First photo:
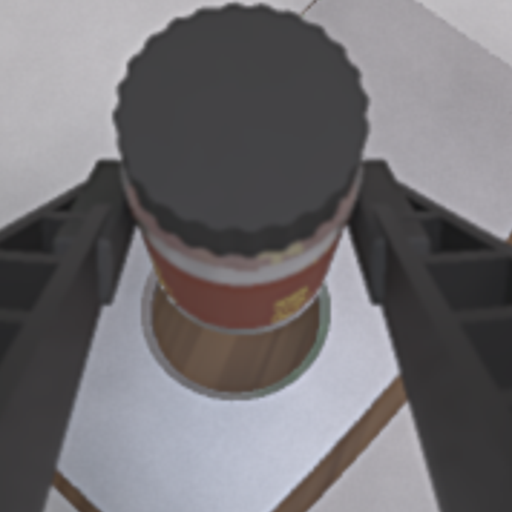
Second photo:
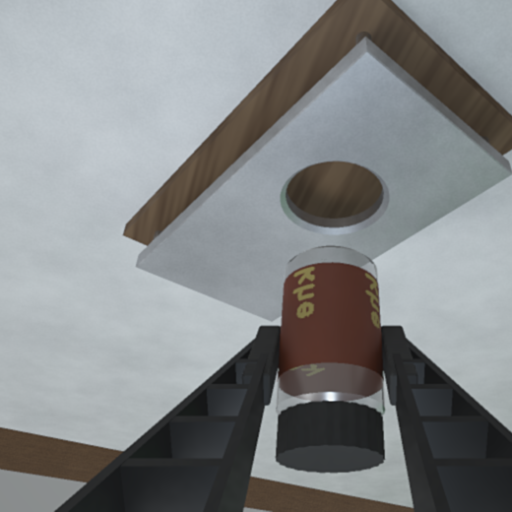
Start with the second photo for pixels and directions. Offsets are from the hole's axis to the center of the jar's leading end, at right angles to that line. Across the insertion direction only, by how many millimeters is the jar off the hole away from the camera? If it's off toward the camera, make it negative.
+6 mm
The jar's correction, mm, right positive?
2 mm
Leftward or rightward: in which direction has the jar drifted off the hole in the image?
Leftward
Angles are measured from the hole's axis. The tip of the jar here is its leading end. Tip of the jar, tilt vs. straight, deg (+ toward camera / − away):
2°
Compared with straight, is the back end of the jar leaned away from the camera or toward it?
Away from the camera
